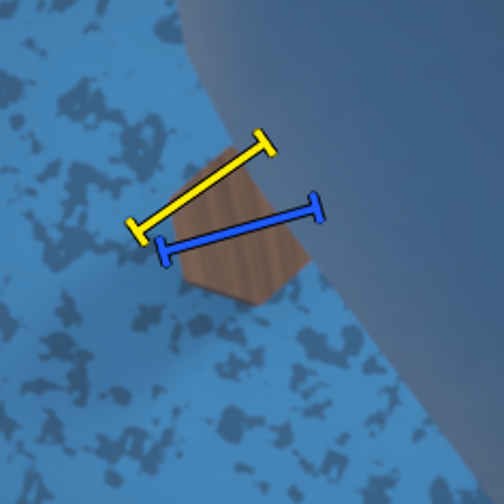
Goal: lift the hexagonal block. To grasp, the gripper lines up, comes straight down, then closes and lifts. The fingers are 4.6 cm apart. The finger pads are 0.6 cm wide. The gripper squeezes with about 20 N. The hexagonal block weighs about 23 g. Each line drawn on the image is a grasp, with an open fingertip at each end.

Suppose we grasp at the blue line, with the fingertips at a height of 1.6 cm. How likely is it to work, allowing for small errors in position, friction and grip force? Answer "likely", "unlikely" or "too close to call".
likely
